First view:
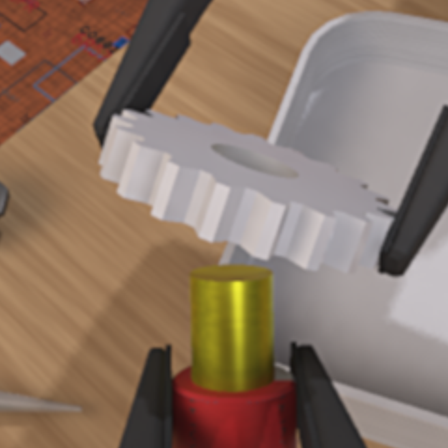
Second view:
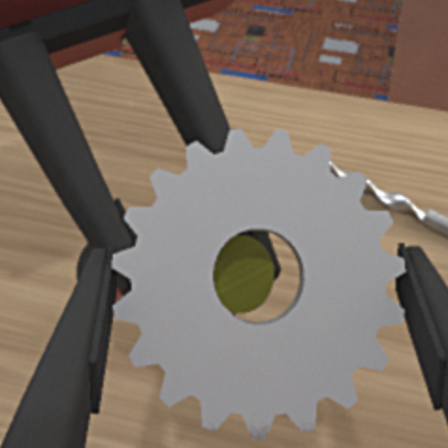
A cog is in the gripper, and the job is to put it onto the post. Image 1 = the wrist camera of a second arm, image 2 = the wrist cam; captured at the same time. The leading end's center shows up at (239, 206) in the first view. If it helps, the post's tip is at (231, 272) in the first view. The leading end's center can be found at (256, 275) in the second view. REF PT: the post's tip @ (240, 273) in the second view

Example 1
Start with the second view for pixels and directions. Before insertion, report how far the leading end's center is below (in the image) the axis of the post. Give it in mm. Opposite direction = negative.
0.2
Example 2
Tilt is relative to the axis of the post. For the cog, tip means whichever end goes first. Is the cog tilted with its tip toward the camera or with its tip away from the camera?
It's tilted 21° with its tip away from the camera.
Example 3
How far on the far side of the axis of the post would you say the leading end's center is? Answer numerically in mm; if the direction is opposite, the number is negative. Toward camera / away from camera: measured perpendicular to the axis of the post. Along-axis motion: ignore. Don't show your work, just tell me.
-1.6
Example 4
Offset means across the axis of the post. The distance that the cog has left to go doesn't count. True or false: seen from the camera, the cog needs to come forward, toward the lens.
False
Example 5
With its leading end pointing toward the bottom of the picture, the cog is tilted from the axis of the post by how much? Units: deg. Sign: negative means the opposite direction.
-1
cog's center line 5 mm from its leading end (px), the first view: (249, 177)
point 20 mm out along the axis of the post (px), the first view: (228, 146)
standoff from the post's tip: 10.6 mm
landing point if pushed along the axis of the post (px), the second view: (232, 274)
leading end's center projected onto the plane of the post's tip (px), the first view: (240, 273)
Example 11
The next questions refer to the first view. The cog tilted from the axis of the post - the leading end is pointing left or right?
left
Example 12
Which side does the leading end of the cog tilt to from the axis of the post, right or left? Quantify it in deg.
19° left
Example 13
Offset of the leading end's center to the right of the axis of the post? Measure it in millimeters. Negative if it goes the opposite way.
1.5
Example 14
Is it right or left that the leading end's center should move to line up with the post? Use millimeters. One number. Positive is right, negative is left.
-1.5
